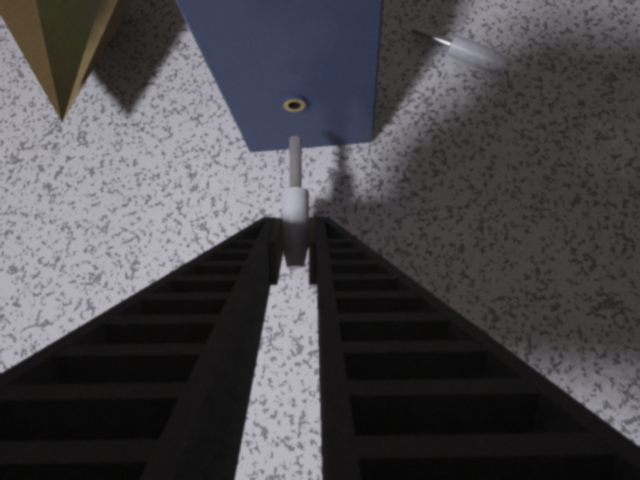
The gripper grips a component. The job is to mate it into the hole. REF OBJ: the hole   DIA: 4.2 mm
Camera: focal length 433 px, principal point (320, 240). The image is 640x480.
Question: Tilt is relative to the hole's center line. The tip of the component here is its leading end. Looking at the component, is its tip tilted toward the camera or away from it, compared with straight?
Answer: toward

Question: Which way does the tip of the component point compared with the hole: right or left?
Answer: Right

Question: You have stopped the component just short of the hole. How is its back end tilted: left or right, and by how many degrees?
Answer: Left, 2.1°

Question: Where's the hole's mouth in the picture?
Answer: (294, 105)

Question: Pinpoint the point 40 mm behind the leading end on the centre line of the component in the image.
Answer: (295, 261)

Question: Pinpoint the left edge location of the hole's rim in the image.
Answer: (287, 105)

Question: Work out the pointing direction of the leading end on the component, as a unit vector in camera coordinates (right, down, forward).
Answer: [-0.01, -0.98, 0.20]

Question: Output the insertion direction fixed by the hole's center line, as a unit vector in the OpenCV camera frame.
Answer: [-0.05, -0.96, 0.28]

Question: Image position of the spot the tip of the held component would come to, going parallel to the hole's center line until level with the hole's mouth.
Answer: (294, 105)
